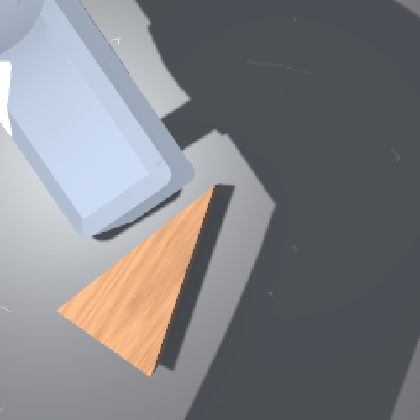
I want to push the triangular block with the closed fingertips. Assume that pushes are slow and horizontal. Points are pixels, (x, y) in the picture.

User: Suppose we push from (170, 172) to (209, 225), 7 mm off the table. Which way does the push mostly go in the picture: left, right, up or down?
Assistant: down

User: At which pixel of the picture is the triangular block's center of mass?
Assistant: (145, 287)

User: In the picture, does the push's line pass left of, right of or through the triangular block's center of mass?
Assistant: Right of it

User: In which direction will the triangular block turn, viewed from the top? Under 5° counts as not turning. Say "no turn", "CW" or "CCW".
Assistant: CW
